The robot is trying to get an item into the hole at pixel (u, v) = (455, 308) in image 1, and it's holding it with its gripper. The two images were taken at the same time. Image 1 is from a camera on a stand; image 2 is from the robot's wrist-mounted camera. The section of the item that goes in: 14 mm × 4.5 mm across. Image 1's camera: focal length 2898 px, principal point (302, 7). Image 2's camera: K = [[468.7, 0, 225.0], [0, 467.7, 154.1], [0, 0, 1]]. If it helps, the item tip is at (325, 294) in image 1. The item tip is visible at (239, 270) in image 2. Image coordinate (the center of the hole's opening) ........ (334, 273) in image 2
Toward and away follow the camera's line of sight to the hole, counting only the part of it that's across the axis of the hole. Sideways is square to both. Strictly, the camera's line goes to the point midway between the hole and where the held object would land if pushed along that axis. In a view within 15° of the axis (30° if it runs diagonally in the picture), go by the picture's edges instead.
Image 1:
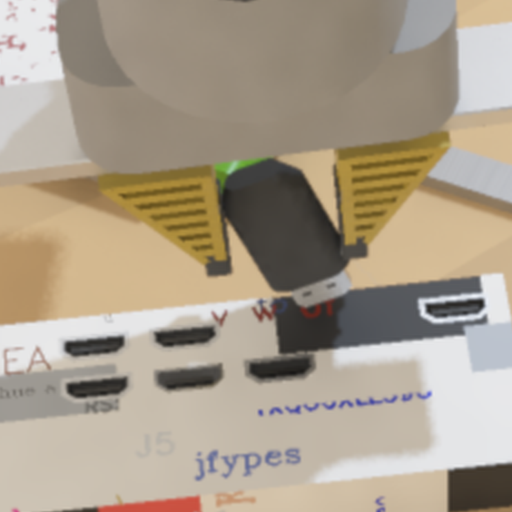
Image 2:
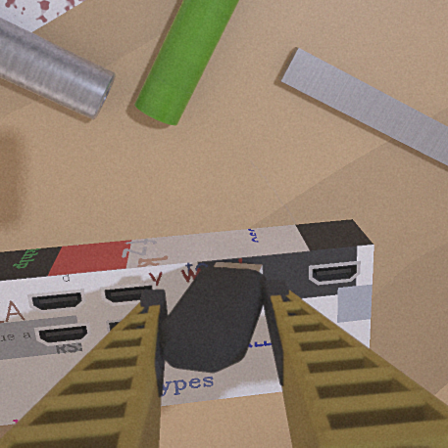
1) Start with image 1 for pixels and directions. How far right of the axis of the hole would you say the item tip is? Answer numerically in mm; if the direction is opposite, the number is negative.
-30.6
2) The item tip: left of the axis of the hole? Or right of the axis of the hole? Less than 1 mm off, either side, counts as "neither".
left
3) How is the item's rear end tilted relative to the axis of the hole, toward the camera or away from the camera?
away
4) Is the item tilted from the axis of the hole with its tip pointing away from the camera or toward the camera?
toward
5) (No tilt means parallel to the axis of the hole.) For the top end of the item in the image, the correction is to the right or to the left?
right
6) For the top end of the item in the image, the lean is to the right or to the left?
left
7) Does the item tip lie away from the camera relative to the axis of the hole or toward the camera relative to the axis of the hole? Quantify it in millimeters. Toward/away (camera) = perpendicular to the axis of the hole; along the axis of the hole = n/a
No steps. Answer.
3.0 mm away
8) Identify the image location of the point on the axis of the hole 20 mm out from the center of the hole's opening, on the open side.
(455, 257)
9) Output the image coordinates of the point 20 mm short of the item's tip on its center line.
(292, 240)
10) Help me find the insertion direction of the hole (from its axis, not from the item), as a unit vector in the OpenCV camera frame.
[0.04, 0.67, 0.74]
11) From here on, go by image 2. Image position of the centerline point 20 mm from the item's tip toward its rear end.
(222, 302)
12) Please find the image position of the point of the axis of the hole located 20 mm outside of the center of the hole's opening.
(357, 312)
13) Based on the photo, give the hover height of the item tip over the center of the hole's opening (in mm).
2.7
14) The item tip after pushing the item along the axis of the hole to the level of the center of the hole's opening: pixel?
(238, 265)
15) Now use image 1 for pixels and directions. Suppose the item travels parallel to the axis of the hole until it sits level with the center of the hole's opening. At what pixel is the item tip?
(325, 300)
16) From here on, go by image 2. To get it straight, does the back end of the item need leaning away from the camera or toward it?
Away from the camera
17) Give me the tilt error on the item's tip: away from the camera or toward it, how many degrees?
Away from the camera, 13°
